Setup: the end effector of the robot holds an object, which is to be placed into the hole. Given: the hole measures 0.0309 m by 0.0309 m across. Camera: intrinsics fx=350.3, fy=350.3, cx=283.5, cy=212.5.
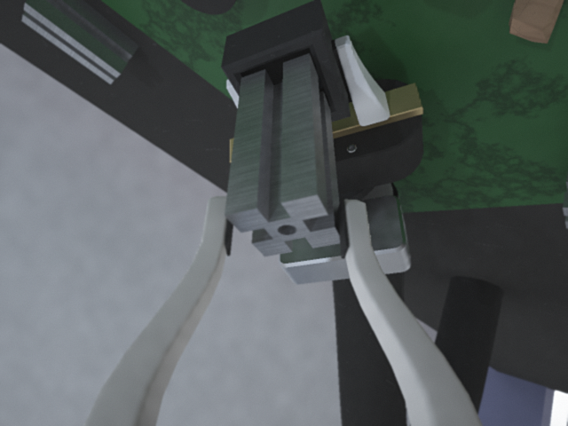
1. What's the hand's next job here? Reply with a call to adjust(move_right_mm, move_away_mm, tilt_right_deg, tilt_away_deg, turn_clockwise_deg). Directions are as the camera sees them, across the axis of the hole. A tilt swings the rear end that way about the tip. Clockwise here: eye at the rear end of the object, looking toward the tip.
adjust(-0.2, 0.1, 0, 0, 0)

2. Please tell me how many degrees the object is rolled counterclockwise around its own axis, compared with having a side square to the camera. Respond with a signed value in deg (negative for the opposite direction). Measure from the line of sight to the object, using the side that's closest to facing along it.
22

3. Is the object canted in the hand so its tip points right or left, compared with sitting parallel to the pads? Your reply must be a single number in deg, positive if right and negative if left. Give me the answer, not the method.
0

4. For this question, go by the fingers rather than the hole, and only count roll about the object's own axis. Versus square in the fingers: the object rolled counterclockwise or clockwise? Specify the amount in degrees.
Counterclockwise, 24 deg

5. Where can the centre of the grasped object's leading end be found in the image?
(287, 94)

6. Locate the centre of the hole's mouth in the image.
(287, 93)

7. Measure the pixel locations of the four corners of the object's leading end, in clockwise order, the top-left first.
(241, 77), (309, 53), (330, 110), (270, 128)

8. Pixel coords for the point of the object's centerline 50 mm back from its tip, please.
(287, 184)

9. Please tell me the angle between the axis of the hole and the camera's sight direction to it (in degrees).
37 deg

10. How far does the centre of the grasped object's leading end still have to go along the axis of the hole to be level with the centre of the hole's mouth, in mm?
1 mm

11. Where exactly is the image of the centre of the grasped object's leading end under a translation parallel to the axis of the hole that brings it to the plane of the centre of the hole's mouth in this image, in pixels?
(287, 93)
